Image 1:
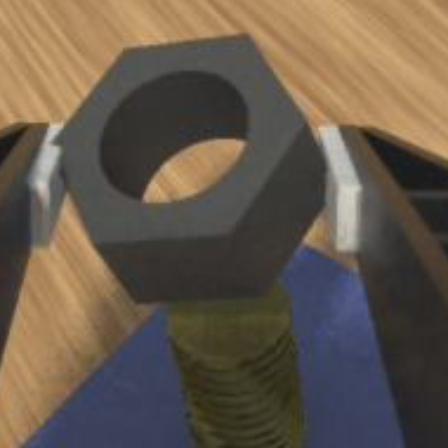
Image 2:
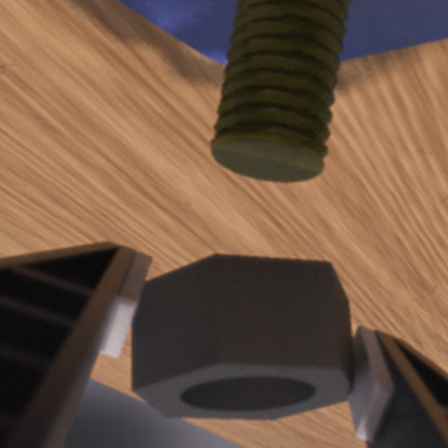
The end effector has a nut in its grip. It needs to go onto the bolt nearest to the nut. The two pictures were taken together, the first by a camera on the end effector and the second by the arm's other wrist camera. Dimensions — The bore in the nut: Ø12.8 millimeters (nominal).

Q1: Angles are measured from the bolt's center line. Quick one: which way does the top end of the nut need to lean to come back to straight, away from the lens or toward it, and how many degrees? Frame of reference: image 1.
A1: Away from the lens, 6.5°
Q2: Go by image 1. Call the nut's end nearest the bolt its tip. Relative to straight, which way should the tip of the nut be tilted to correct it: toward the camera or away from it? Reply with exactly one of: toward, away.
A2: toward
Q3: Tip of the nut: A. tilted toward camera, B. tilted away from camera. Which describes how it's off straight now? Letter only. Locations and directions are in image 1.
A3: B
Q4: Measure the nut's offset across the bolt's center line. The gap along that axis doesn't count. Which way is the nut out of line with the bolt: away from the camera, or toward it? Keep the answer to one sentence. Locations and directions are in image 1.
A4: It is out of line away from the camera.
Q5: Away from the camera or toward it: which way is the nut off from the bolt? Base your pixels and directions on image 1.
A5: away
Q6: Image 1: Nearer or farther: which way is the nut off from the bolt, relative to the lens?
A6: Farther
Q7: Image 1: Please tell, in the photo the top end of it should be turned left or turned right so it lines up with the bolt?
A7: right
